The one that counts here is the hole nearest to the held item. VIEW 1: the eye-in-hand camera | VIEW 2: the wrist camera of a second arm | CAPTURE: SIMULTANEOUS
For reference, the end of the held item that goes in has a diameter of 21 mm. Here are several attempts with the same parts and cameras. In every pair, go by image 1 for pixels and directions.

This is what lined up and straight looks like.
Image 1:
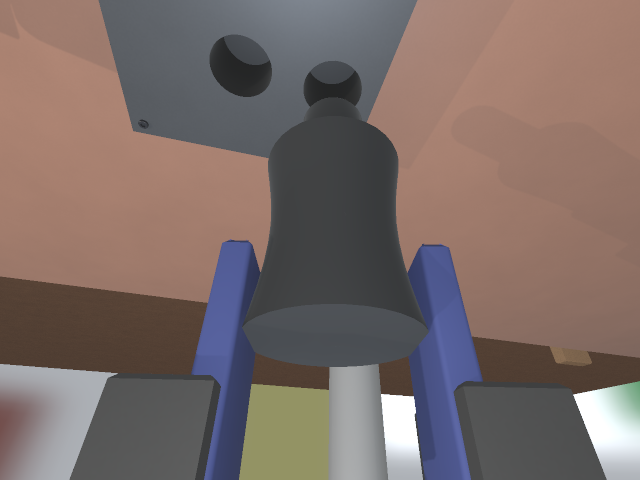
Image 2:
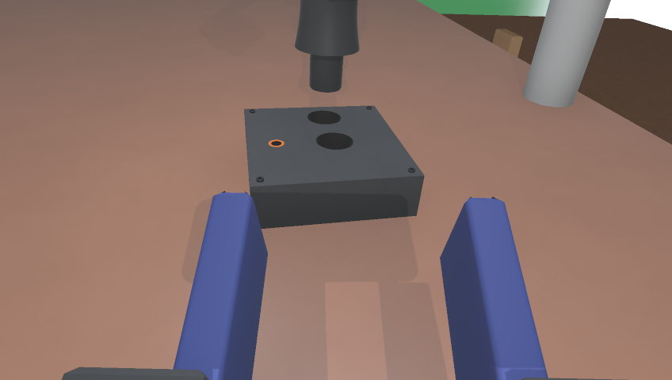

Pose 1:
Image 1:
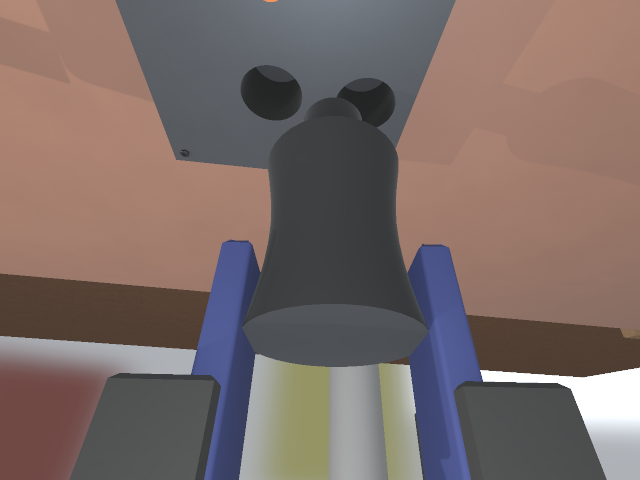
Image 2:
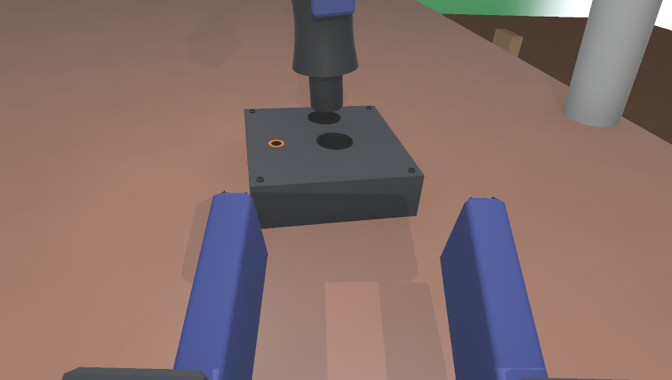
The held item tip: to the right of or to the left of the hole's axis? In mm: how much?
11.9 mm left
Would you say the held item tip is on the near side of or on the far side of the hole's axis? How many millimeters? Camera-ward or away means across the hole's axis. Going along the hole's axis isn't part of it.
3.3 mm to the near side
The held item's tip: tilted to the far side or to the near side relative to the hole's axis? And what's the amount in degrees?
4 degrees to the far side
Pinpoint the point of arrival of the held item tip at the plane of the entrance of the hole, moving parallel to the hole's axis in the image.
(333,100)
